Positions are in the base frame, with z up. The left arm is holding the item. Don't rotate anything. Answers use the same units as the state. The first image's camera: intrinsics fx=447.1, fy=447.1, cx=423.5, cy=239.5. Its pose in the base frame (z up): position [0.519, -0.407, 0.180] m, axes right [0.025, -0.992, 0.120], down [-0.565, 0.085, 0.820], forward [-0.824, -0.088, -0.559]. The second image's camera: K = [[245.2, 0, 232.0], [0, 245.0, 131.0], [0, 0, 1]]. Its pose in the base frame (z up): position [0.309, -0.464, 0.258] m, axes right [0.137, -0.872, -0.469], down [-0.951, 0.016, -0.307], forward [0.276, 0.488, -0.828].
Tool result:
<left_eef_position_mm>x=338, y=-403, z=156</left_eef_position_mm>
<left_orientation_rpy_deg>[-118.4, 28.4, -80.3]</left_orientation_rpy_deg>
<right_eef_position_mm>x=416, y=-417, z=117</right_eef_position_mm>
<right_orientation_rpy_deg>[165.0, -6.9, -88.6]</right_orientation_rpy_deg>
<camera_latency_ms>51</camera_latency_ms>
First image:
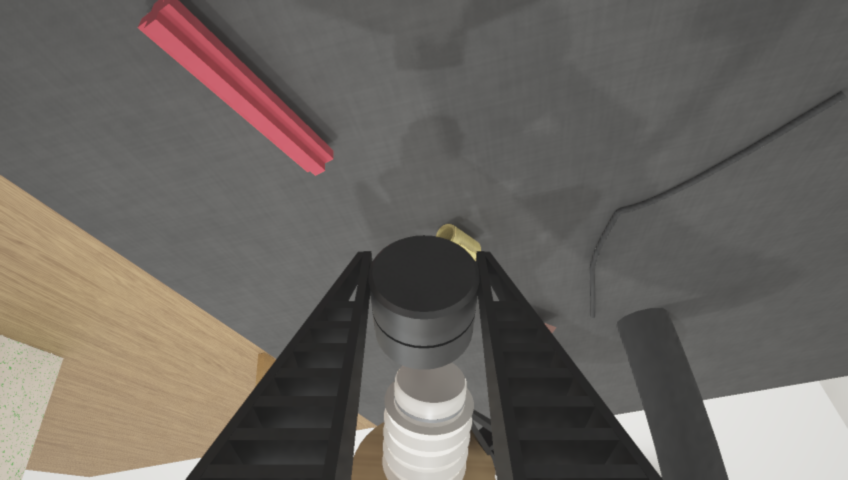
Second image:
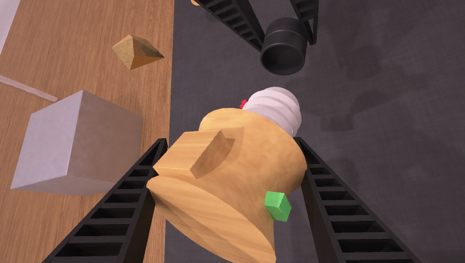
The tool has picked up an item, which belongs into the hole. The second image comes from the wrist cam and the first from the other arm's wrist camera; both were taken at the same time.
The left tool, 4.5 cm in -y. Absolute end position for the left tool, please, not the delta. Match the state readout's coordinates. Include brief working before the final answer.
Now at x=338, y=-403, z=156
Move by x=0, y=-45, z=0
x: 338 + 0 = 338
y: -403 - 45 = -448
z: 156 + 0 = 156
=> x=338, y=-448, z=156
